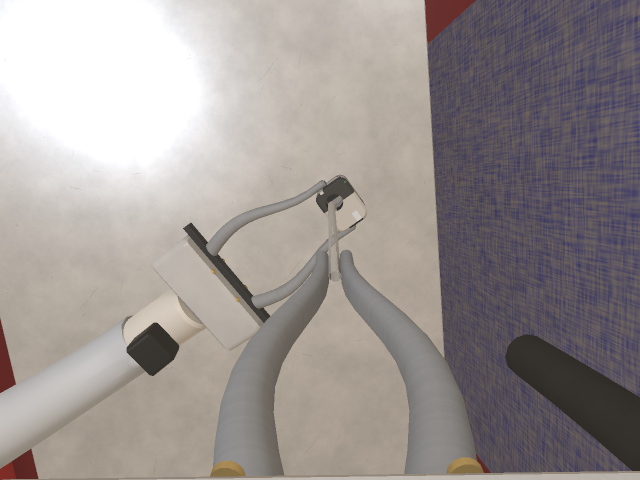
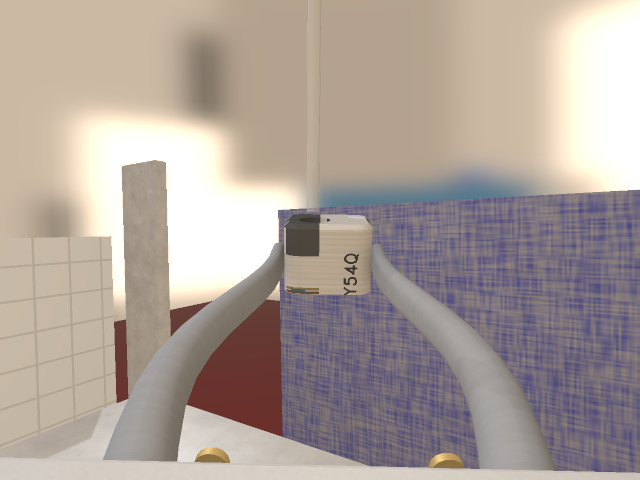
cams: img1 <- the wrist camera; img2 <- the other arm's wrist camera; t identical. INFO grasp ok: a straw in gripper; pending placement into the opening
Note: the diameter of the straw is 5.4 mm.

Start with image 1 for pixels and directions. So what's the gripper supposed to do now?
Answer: It's lined up and straight, so slide it straight in.
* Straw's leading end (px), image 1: x=331, y=204
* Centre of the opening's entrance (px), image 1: x=334, y=202
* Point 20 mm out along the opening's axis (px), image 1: x=334, y=207
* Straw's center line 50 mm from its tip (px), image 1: x=332, y=219
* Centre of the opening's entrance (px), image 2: x=314, y=219
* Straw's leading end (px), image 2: x=313, y=211
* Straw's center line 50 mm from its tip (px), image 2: x=313, y=92
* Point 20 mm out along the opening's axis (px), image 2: x=315, y=175
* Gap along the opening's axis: 4.3 mm
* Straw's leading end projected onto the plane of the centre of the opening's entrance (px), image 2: x=312, y=220
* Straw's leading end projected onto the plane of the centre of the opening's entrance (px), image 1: x=331, y=203
